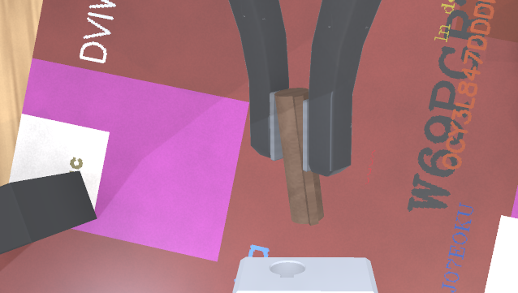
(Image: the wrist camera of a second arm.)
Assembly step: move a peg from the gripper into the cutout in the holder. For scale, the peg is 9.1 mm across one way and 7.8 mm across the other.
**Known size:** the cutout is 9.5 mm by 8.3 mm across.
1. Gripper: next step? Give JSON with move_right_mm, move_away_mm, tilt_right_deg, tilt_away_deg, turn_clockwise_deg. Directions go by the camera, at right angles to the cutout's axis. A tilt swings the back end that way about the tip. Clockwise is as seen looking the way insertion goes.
{"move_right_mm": -4.8, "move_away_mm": -1.7, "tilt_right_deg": 7, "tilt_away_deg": 5, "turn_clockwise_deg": 18}
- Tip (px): (307, 216)
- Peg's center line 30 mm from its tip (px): (292, 95)
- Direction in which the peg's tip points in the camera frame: [0.12, 0.95, 0.28]
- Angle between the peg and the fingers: 7°
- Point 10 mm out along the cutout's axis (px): (287, 227)
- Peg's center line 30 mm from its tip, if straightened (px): (307, 91)
